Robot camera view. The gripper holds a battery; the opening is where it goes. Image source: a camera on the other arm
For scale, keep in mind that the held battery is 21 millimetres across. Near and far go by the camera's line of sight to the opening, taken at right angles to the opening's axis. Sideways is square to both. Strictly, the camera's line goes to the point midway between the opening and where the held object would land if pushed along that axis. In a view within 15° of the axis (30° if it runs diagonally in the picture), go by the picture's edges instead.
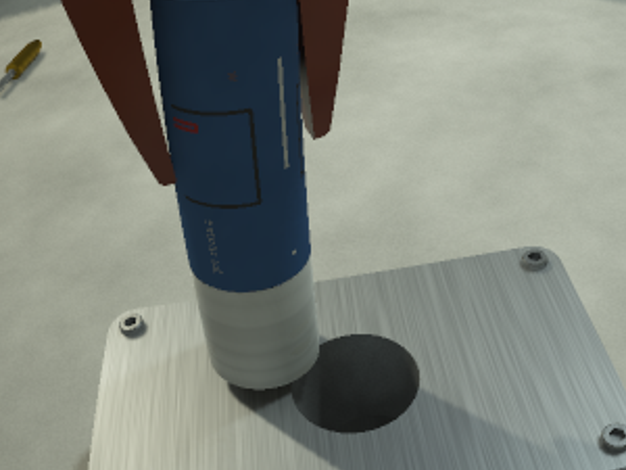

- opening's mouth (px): (354, 381)
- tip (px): (264, 349)
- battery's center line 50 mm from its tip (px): (232, 105)
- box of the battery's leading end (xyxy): [209, 312, 319, 390]
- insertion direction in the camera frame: [0.01, 0.82, 0.57]
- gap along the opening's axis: 2.3 mm
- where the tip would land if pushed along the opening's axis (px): (266, 357)
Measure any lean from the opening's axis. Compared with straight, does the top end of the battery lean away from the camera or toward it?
away
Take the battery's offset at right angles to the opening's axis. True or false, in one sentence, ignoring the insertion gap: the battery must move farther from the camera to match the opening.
False, it must not move farther from the camera.
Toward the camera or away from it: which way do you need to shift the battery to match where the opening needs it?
Toward
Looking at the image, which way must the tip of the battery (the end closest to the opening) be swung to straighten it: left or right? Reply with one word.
right
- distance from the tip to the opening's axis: 18.4 mm
